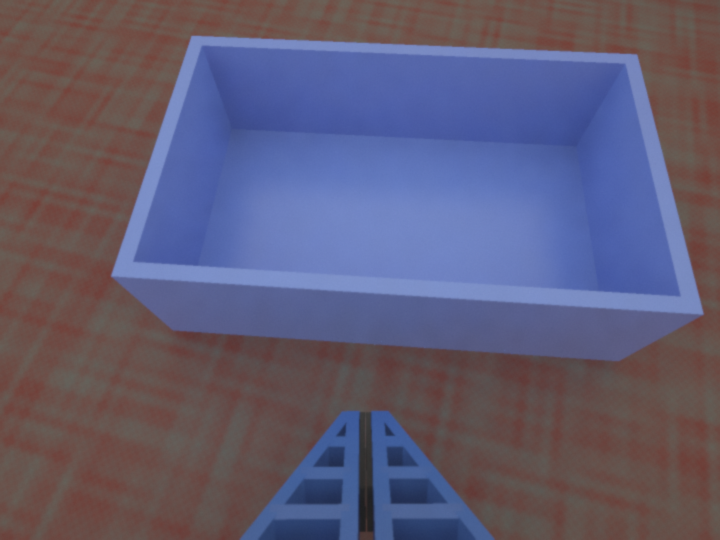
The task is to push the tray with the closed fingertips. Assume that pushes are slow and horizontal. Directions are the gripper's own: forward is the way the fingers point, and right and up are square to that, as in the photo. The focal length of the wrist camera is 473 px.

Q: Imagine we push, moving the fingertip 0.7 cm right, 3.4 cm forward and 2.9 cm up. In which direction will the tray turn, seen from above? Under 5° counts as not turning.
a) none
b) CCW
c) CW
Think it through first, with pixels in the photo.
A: The push goes from (365, 432) to (386, 273).
In the photo, it goes mostly up.
The center of mass is at (399, 205). Projected to the push's height, it's at (398, 210).
The push's line passes through the center of mass.
Pushing up, through the center of mass, slides it with almost no turn.
Answer: a

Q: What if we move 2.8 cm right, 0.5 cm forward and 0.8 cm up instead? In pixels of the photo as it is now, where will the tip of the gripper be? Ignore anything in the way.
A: (472, 392)

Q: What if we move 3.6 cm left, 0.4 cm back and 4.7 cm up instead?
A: (188, 271)
